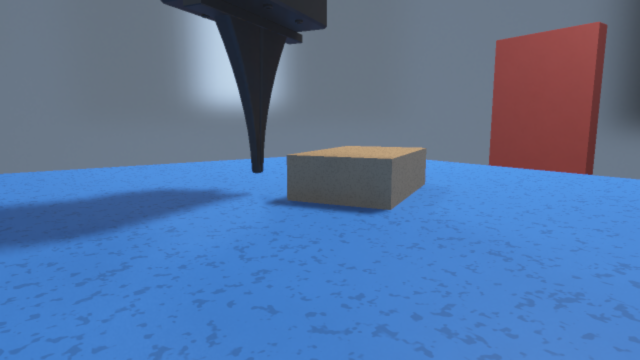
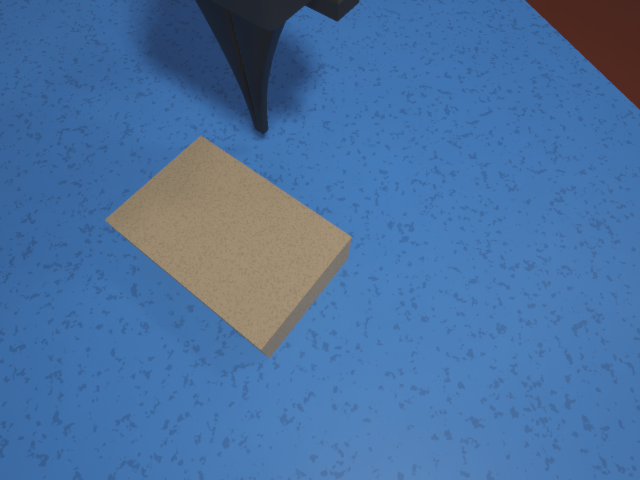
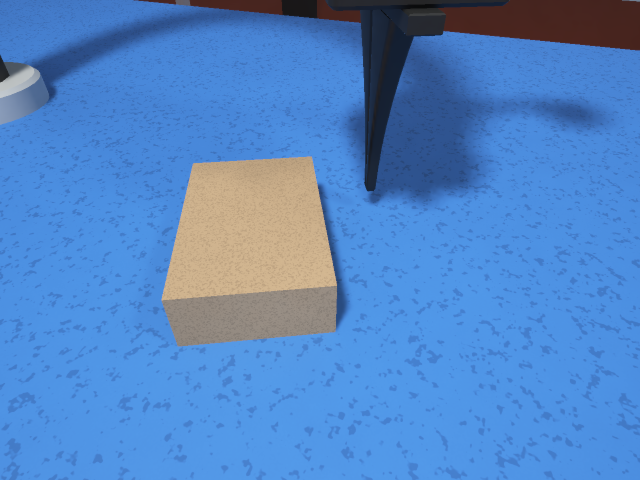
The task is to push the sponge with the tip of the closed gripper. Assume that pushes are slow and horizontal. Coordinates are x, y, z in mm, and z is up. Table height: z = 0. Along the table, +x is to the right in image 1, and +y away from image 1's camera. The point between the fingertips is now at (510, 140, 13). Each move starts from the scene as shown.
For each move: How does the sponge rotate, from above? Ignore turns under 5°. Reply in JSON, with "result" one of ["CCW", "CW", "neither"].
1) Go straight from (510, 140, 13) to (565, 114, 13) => {"result": "CCW"}
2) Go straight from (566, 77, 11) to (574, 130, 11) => {"result": "neither"}
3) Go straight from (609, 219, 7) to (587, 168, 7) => {"result": "neither"}
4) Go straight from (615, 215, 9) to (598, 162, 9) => {"result": "CW"}
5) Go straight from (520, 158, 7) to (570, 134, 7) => {"result": "CCW"}
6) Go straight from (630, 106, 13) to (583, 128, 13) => {"result": "CW"}
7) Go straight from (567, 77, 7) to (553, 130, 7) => {"result": "CW"}
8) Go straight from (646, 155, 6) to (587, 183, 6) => {"result": "CCW"}
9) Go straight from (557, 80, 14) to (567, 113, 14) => {"result": "neither"}
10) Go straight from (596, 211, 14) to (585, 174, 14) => {"result": "neither"}
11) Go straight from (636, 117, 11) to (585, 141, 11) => {"result": "neither"}
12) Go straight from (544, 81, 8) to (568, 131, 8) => {"result": "neither"}
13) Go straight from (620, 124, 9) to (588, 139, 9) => {"result": "neither"}
